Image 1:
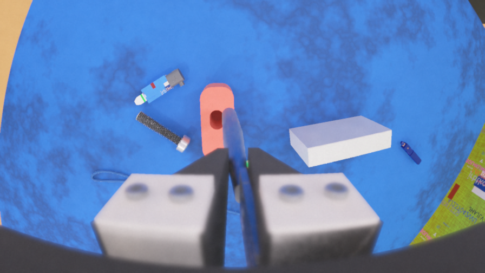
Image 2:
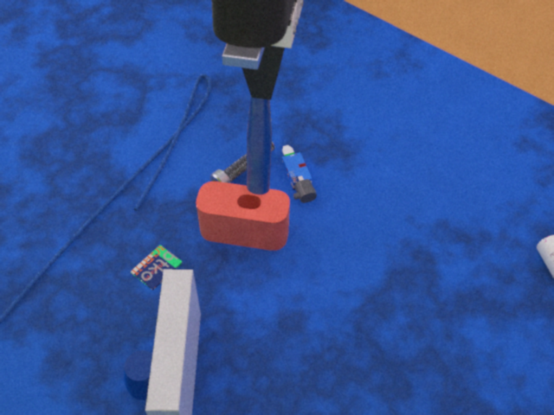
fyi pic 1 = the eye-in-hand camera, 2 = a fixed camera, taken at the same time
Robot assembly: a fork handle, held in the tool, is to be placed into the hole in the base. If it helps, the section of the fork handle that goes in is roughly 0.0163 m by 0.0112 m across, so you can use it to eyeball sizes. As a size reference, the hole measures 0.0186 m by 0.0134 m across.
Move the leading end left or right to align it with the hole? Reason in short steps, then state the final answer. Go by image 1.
Leading end at (229, 116), hole at (216, 119)
Gap along the axis ≈ 28.7 mm
Pushed straight in, it lands at (227, 109)
Its miss has a component of 11.2 px right
Scale that way ≈ 1.09 px/mm
Offset = 11.2 / 1.09 = 10.3 mm
Final answer: left
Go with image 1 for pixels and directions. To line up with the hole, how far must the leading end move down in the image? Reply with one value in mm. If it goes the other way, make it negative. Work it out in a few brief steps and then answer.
Leading end at (229, 116), hole at (216, 119)
Gap along the axis ≈ 28.7 mm
Pushed straight in, it lands at (227, 109)
Its miss has a component of 10.0 px up in the image
Scale that way ≈ 1.06 px/mm
Offset = 10.0 / 1.06 = 9.4 mm
Final answer: +9.4
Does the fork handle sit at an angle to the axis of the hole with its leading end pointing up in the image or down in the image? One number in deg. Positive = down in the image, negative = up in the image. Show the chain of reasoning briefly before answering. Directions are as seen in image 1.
Leading end at (229, 116)
50 mm back along its center line: (231, 133)
If it were straight, that would be at (232, 135)
The difference has a component of 2.2 px up in the image
At about 1.59 px/mm, that's 2.2 / 1.59 = 1.4 mm
Its rear end leans asin(1.4 / 50) = 2° that way, so its leading end points down in the image
Final answer: +2
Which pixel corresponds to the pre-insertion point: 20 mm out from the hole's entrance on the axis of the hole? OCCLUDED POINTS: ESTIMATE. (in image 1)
(216, 125)
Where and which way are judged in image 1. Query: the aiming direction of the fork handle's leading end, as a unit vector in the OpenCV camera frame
[-0.08, -0.27, 0.96]
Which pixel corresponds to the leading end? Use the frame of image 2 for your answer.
(258, 191)
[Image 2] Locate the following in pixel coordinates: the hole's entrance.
(249, 201)
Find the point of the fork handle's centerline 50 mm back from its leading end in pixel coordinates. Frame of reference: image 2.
(259, 144)
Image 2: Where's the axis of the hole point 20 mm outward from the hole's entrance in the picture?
(248, 185)
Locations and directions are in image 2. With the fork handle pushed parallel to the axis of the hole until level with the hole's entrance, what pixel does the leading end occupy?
(258, 214)
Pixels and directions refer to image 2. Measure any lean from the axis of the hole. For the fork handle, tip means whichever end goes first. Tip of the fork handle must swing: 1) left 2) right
2
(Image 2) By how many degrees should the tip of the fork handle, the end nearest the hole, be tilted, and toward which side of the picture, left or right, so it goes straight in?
2° to the right
